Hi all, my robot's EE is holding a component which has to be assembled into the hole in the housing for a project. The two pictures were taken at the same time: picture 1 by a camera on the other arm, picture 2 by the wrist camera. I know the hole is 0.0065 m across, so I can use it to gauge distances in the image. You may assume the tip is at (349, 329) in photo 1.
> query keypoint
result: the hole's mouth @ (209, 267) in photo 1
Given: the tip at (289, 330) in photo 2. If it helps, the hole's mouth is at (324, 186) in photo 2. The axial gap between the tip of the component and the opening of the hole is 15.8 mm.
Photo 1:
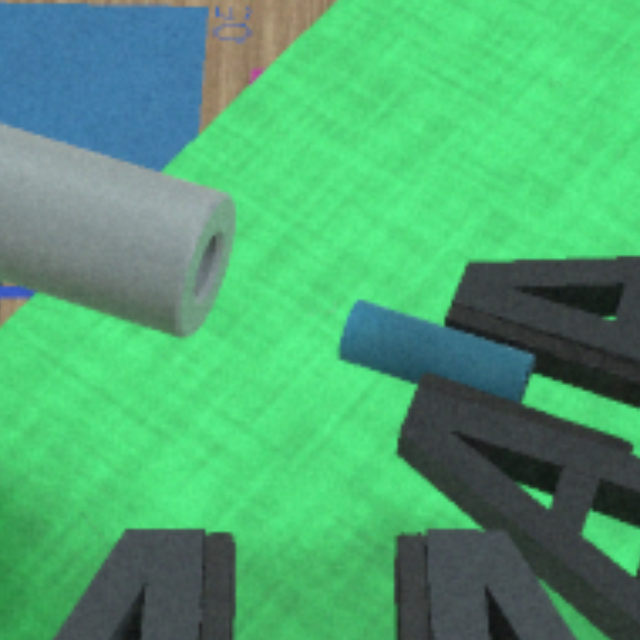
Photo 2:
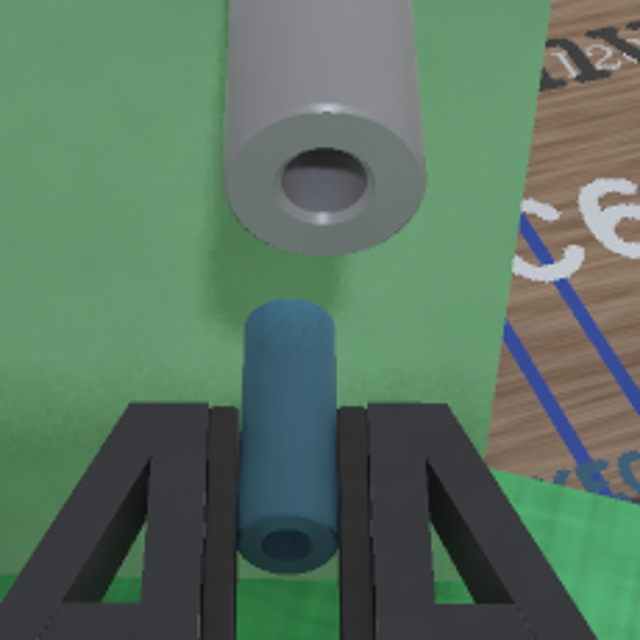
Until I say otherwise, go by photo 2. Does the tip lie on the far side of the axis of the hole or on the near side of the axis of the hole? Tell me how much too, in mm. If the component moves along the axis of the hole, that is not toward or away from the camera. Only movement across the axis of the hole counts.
Near side, 1.2 mm
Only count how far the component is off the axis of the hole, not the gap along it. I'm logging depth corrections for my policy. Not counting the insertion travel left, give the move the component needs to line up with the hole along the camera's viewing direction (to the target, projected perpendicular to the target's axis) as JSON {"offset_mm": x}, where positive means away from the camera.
{"offset_mm": 1.2}
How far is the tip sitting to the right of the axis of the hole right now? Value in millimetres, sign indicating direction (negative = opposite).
-2.6
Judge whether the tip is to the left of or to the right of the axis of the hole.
Left
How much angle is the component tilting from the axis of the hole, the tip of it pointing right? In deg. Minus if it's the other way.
0.5
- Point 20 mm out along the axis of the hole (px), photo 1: (399, 327)
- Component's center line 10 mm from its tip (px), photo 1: (447, 361)
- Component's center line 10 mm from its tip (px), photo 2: (288, 445)
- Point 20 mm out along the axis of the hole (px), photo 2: (328, 389)
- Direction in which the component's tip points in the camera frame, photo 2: [0.01, -0.66, 0.75]
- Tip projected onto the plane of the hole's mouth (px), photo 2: (289, 175)
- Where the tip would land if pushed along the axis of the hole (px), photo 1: (198, 281)
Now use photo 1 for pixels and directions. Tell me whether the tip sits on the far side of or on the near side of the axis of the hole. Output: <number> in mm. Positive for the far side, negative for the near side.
-2.3
